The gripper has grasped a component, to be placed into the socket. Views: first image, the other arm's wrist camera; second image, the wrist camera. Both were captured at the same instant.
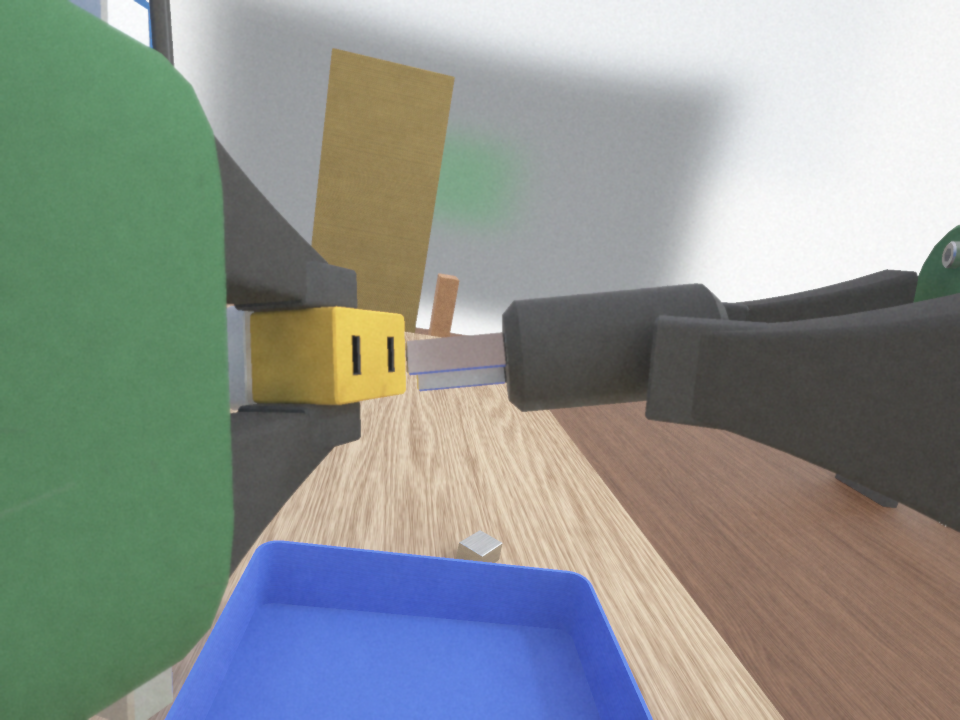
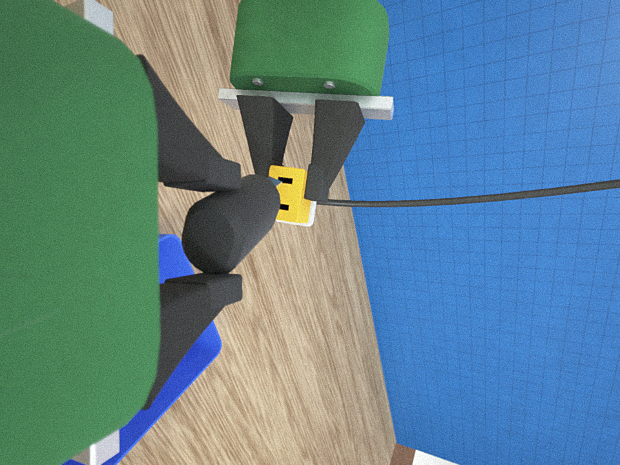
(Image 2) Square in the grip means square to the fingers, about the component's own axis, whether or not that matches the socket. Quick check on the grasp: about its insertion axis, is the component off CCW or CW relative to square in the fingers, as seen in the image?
CW

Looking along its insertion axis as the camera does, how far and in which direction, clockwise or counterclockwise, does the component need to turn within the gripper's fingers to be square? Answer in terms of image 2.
It needs to turn 27° counterclockwise in the fingers.

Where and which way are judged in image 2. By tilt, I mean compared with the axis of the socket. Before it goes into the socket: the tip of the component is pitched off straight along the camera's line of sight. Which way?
Away from the lens

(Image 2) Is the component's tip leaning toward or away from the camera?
It's leaning away from the camera.

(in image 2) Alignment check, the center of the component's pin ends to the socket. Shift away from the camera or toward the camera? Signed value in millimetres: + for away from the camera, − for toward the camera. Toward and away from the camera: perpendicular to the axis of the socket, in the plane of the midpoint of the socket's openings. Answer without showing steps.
-3

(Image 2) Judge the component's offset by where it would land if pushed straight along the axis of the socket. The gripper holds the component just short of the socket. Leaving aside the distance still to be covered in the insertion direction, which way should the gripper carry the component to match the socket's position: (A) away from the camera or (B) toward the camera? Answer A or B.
B

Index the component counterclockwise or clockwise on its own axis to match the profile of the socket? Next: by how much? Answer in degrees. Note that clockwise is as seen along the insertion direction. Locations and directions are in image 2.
17° counterclockwise

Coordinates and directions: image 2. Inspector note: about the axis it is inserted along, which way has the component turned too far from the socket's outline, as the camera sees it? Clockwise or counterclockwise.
clockwise

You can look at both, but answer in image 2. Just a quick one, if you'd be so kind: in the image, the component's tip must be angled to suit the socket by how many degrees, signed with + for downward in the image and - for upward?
+20°

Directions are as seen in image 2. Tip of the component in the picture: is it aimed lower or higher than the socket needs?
higher
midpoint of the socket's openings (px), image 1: (374, 354)
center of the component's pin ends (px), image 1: (411, 367)
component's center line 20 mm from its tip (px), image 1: (512, 358)
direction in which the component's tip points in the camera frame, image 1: [-1.00, 0.09, 0.02]
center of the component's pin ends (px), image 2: (271, 192)
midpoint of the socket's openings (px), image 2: (283, 193)
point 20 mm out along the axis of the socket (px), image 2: (267, 188)
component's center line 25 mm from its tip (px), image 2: (250, 209)
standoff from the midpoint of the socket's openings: 8 mm
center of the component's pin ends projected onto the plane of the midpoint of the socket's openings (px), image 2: (277, 194)
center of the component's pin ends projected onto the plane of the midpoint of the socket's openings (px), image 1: (377, 368)

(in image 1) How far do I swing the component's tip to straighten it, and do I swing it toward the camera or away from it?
21°, away from the camera

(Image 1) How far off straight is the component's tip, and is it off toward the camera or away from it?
21°, toward the camera

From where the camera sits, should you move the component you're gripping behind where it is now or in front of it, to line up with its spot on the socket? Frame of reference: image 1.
In front

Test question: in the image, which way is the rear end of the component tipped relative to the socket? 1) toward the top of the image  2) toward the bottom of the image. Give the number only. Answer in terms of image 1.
1

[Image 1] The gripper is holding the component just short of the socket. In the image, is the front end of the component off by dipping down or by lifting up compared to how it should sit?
down
